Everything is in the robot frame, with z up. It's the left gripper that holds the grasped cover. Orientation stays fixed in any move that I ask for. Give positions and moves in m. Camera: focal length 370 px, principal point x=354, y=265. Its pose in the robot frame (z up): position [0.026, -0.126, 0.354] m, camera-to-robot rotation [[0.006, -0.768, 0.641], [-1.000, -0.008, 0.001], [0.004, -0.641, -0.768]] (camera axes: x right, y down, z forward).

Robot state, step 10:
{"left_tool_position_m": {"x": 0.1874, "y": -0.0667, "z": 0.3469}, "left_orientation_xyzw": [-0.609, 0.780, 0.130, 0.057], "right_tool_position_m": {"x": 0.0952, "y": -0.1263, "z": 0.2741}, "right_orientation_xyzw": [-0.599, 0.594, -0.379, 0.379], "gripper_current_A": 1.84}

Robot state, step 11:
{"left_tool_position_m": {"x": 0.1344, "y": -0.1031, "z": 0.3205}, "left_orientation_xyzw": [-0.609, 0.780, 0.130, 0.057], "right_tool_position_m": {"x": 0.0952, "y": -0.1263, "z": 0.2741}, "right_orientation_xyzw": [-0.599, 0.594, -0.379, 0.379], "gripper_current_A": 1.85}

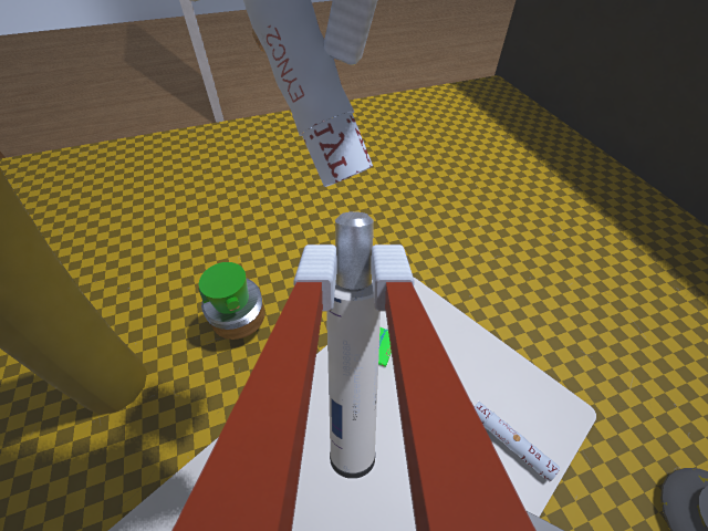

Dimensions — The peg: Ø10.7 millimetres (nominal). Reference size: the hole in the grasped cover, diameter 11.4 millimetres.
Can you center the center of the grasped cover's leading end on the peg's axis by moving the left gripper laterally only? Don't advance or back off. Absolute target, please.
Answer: {"x": 0.1297, "y": -0.1048, "z": 0.3229}
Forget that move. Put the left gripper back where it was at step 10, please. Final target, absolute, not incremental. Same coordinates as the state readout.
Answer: {"x": 0.1874, "y": -0.0667, "z": 0.3469}
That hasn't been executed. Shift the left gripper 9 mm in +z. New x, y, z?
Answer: {"x": 0.1344, "y": -0.1031, "z": 0.3295}
